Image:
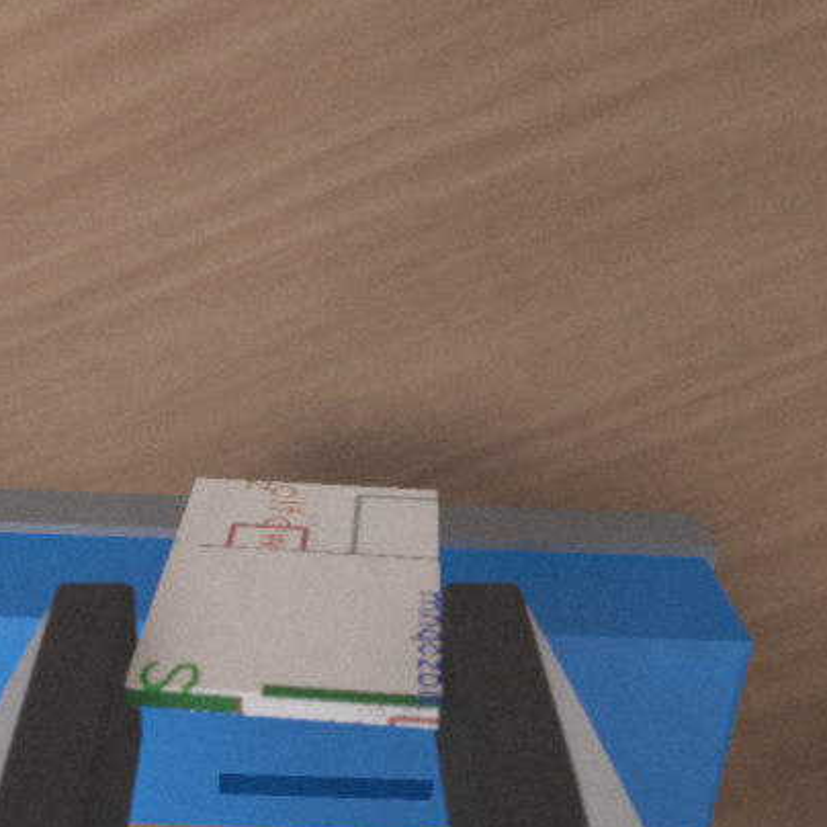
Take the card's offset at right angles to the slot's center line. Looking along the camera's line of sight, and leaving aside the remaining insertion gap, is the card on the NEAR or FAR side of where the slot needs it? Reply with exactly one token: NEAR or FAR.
NEAR

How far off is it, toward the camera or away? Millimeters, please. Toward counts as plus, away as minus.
+42.9 mm

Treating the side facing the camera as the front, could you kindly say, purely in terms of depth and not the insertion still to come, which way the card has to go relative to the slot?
Toward the back

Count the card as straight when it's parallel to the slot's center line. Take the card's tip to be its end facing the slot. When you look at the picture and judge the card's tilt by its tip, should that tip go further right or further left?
The tip should go further left.

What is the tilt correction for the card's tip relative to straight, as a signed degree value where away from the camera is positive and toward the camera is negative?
-2°

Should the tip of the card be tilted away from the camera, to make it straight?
No

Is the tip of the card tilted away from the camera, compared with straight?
Yes

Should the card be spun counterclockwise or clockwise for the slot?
Clockwise

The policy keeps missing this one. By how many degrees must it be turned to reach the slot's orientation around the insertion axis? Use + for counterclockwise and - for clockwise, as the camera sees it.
-3°
